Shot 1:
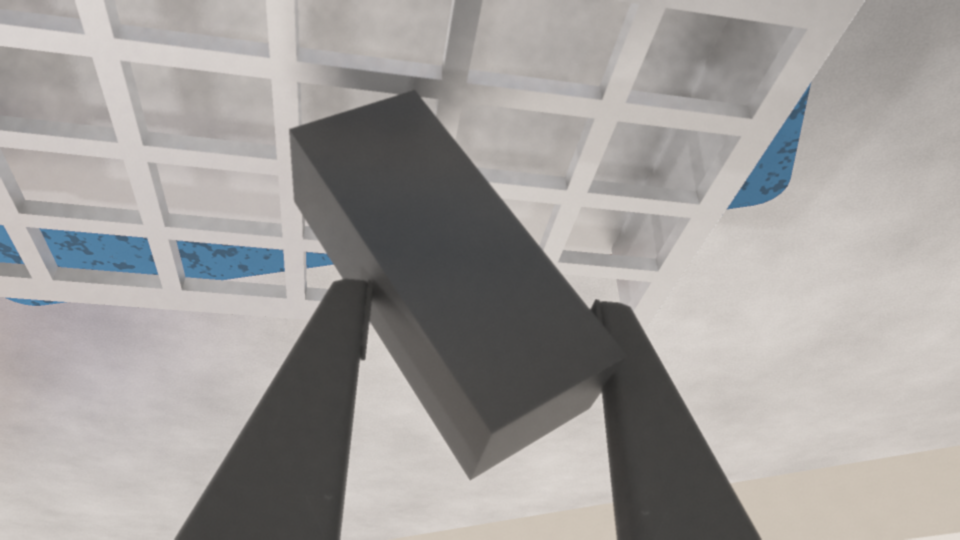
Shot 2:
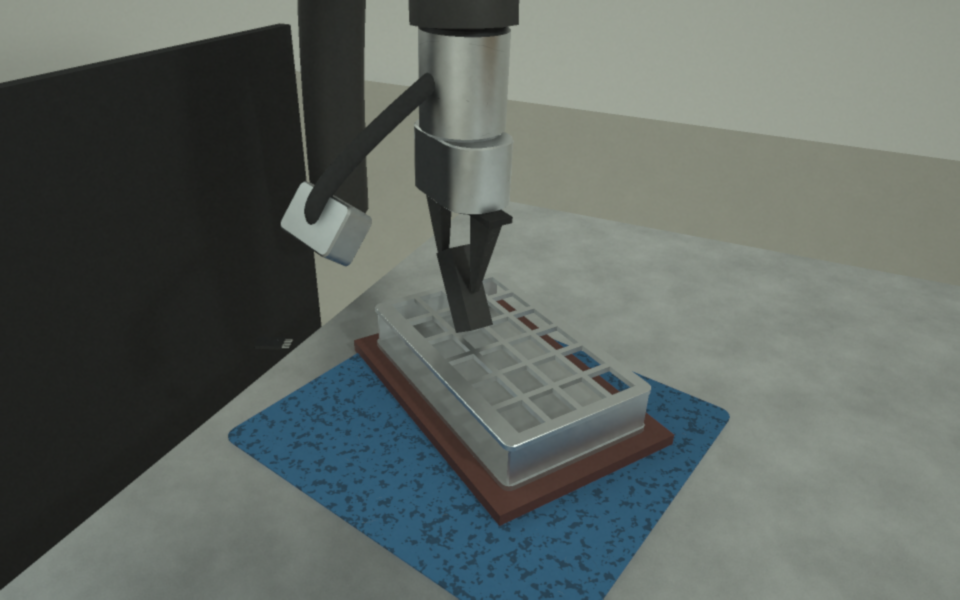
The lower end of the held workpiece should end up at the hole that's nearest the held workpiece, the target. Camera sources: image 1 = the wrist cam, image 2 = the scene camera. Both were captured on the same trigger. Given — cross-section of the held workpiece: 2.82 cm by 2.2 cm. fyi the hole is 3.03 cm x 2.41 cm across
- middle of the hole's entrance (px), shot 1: (366, 132)
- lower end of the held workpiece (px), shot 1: (353, 146)
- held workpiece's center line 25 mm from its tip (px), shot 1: (412, 230)
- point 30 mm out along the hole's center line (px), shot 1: (355, 232)
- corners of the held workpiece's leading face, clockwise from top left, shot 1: (288, 128), (414, 89), (406, 161), (293, 201)
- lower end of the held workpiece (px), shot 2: (474, 328)
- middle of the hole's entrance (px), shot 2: (478, 336)
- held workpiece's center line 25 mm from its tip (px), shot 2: (467, 300)
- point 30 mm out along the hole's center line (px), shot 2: (479, 307)
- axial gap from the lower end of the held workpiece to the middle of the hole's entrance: 10.9 mm
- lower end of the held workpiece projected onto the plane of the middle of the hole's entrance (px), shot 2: (474, 339)
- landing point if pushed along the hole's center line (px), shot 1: (357, 112)
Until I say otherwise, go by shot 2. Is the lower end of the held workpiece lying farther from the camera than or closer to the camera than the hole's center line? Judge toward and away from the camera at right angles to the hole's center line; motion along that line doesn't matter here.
closer
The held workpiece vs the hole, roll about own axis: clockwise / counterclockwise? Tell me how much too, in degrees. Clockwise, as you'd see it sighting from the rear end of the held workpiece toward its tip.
1.0° counterclockwise
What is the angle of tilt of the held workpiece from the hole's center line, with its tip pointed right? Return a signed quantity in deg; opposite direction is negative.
15.4
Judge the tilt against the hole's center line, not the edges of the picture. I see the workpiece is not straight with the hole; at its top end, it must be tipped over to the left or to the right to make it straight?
It must be tipped to the right.
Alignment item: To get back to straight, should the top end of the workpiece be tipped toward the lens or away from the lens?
The top end should be tipped 29.2° toward the lens.
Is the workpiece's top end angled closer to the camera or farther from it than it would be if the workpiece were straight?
It's angled farther from the camera.
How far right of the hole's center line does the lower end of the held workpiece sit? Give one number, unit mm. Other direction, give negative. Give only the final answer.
-3.5
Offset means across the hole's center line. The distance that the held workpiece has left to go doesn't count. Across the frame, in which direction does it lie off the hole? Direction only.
left
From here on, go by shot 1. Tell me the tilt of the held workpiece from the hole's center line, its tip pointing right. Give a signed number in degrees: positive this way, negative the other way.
-32.7
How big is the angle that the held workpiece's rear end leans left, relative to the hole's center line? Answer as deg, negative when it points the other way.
-32.7
